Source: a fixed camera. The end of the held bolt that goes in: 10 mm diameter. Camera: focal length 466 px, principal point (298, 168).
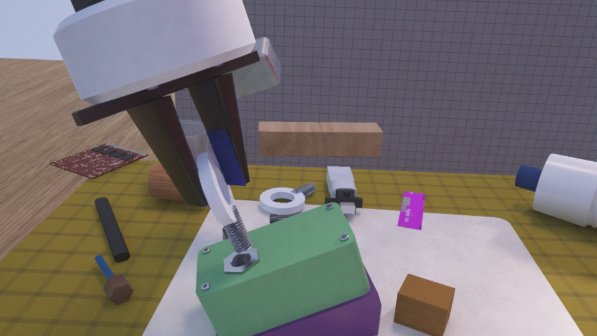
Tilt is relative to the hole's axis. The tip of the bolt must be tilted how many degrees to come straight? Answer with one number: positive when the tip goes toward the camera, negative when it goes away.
-7°

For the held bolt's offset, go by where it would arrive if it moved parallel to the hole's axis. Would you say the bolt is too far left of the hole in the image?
No

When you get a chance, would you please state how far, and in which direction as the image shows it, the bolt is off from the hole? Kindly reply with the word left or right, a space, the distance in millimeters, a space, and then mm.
right 4 mm
